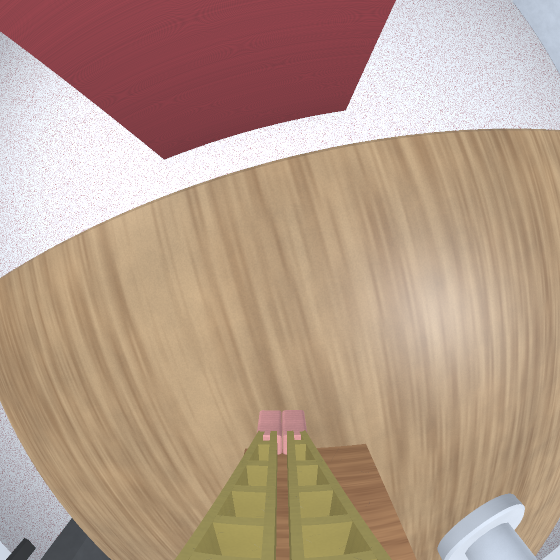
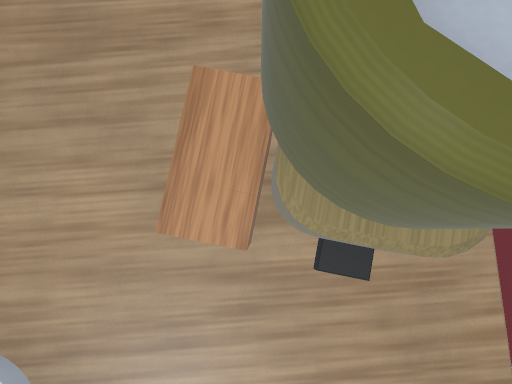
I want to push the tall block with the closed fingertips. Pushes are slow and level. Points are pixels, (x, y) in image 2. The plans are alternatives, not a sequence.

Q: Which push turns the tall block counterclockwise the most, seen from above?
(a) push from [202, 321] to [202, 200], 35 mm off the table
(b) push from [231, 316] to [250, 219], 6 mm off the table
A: (b)
